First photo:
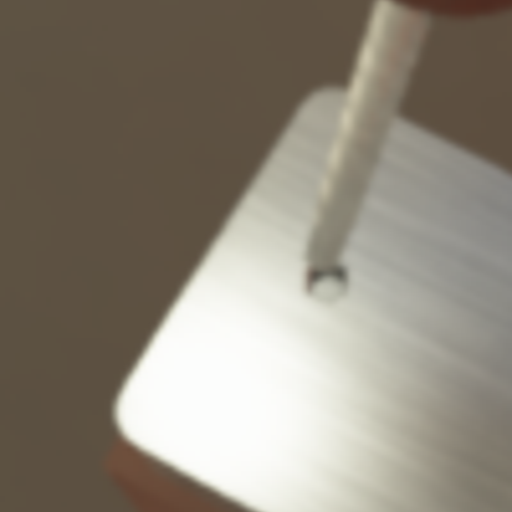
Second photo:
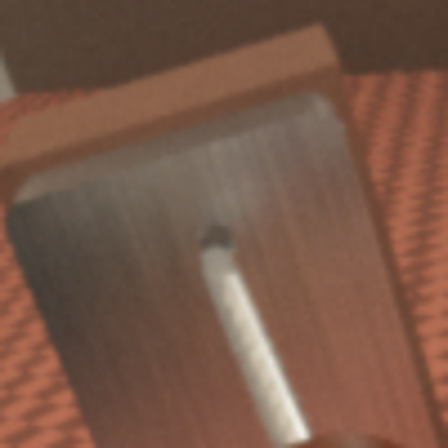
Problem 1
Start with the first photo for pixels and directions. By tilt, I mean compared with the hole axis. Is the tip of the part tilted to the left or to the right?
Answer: The tip is tilted to the left.
